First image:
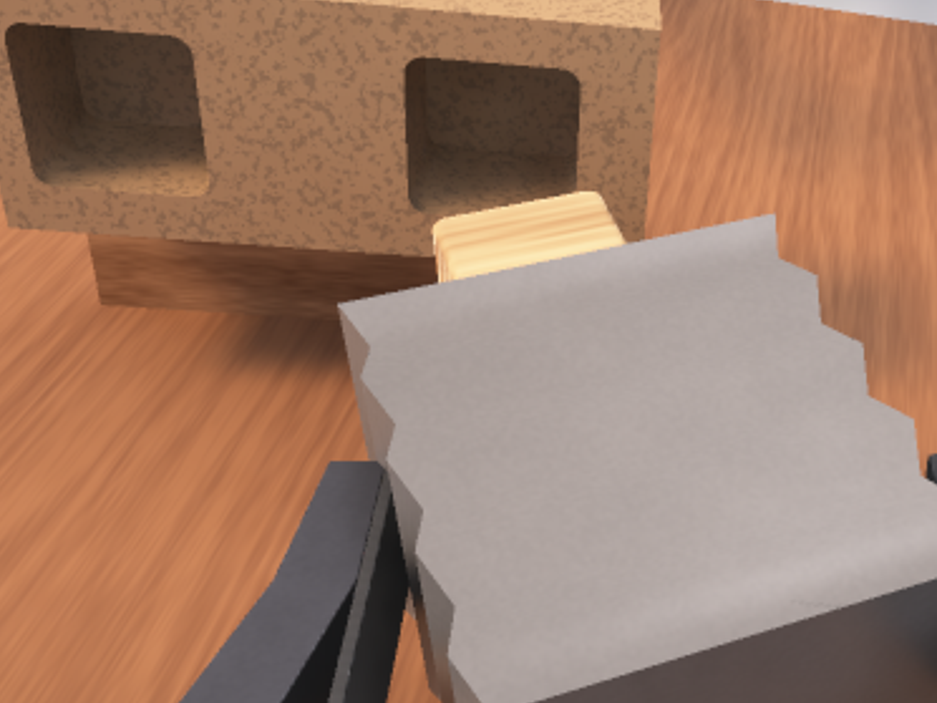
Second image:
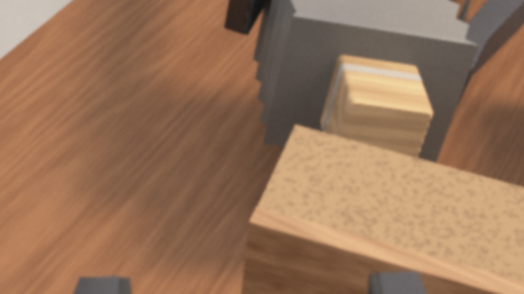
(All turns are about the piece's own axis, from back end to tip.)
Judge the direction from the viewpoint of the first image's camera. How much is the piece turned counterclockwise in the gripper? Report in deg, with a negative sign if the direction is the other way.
-2
